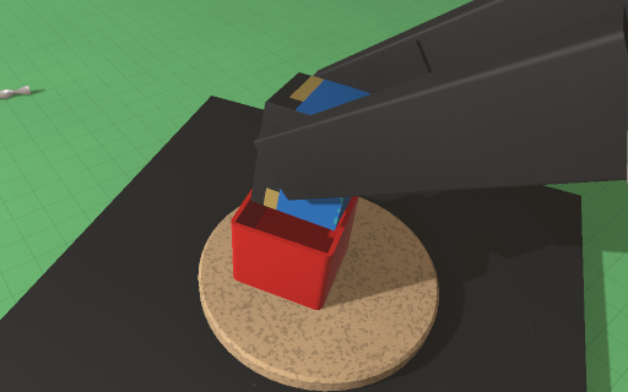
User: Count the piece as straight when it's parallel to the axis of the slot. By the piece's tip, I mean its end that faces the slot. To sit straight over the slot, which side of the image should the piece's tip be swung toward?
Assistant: Right
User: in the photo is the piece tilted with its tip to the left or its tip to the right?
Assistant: left
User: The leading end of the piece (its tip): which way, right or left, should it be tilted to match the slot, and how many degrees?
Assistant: Right, 5°
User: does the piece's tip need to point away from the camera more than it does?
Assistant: yes
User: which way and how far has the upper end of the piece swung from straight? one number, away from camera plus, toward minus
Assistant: +10°
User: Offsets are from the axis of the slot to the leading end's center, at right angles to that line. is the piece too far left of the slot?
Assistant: no
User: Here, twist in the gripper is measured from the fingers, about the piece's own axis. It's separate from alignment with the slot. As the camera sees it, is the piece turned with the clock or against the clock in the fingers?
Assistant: against
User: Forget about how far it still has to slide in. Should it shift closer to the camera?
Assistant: Yes
